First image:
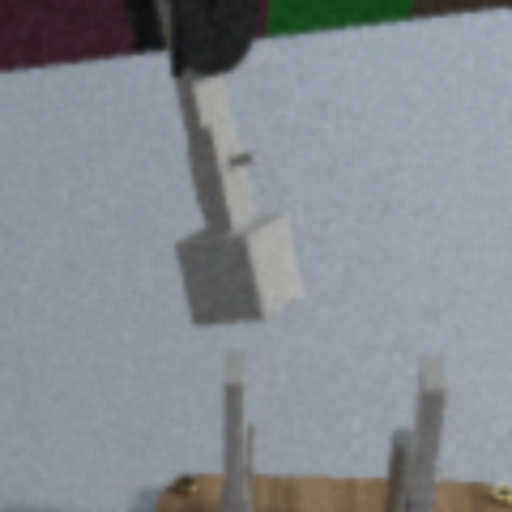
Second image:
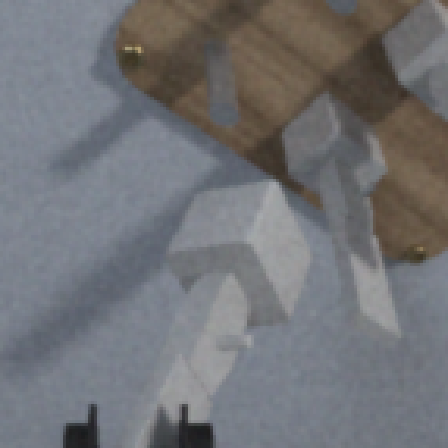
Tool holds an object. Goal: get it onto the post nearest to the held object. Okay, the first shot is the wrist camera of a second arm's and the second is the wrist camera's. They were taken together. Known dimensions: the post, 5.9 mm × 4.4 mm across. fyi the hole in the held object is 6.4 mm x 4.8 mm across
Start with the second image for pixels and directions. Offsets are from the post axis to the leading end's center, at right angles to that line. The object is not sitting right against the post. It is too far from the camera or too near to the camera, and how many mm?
Too far from the camera, by 1.8 mm.
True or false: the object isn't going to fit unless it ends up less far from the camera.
True
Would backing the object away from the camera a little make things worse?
Yes
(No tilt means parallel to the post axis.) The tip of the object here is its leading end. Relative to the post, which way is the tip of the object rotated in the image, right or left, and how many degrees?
Right, 20 degrees
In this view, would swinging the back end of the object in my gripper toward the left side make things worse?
Yes
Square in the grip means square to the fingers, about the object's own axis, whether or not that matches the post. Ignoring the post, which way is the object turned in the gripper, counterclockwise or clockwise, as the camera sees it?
It's turned counterclockwise in the gripper.
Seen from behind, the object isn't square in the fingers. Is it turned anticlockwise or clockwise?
anticlockwise
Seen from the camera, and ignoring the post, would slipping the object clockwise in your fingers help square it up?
Yes
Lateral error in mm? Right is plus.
3.0 mm
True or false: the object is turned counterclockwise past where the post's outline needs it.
False
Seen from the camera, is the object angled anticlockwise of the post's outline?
No
